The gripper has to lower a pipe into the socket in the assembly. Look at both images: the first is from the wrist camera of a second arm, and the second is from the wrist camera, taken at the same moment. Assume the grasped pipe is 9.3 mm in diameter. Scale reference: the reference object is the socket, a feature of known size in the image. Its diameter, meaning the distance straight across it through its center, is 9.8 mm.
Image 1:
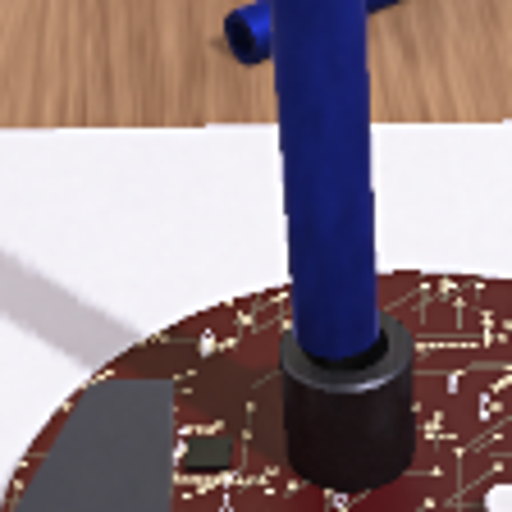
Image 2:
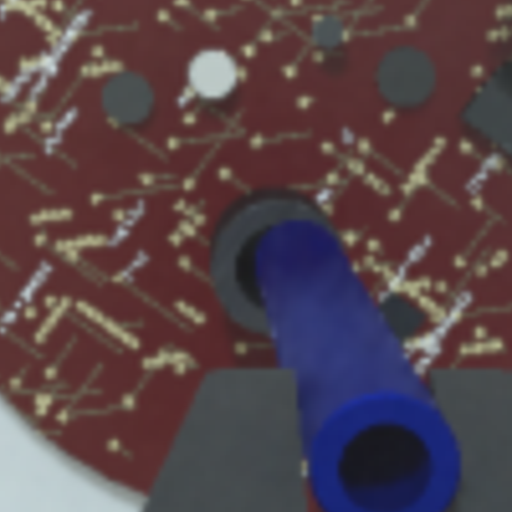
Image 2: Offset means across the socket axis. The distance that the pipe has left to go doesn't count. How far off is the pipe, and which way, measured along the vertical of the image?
1.2 mm toward the top
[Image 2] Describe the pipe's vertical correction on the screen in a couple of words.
Move it down
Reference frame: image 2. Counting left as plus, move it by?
1.9 mm
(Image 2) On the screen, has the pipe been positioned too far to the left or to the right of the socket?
It has been positioned too far to the right.
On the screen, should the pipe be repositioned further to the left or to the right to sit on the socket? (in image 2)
It should be repositioned further to the left.
